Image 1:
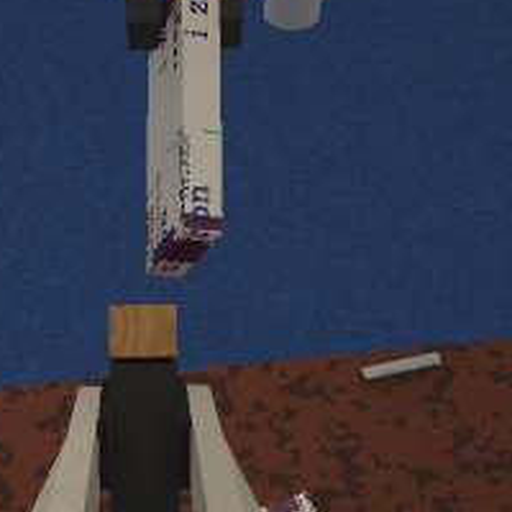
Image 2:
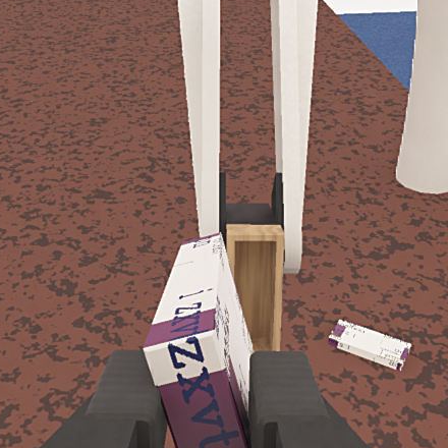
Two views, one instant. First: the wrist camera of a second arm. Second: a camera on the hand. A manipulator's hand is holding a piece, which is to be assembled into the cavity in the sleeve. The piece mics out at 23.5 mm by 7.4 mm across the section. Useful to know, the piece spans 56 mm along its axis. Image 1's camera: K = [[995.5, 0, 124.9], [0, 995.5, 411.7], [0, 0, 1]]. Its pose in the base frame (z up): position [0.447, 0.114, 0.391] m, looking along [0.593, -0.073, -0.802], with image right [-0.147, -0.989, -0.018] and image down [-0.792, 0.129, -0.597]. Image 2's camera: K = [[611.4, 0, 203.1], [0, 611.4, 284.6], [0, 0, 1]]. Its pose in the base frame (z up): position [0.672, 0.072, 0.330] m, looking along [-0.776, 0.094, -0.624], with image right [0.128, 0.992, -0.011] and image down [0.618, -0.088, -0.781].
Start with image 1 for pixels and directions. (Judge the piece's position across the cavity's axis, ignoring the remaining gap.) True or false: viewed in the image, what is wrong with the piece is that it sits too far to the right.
True

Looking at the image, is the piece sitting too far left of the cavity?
No

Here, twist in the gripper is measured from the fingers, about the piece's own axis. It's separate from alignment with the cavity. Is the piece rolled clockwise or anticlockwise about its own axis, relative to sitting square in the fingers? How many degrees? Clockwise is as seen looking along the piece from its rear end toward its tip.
16° anticlockwise

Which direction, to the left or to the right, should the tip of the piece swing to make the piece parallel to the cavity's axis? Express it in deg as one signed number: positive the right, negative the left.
1

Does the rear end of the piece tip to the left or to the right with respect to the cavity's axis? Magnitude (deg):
1° right

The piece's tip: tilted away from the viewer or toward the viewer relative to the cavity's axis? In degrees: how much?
1° away

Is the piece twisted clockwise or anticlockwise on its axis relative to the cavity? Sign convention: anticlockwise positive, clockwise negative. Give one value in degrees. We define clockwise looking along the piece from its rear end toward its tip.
16

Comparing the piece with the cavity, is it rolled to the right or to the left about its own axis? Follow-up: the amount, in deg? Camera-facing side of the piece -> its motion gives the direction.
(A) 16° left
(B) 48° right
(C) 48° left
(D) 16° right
D

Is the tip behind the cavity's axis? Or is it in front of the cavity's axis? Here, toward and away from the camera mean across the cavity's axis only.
in front

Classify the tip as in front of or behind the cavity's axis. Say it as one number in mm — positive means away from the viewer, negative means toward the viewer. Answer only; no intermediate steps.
-4.4
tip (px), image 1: (182, 255)
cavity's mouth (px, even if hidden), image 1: (143, 329)
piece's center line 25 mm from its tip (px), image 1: (182, 136)
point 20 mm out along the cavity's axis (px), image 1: (141, 233)
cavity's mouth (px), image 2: (254, 297)
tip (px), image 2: (218, 295)
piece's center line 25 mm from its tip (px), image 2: (215, 339)
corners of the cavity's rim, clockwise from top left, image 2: (234, 240), (276, 241), (272, 351), (233, 350)
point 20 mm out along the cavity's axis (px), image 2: (260, 329)
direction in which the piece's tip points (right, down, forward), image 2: [0.04, -0.26, 0.97]
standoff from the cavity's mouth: 13.3 mm
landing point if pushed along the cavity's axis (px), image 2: (218, 276)
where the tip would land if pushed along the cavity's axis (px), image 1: (184, 321)

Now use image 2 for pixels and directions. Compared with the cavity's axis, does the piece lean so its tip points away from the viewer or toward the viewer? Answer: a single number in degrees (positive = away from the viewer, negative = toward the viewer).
1
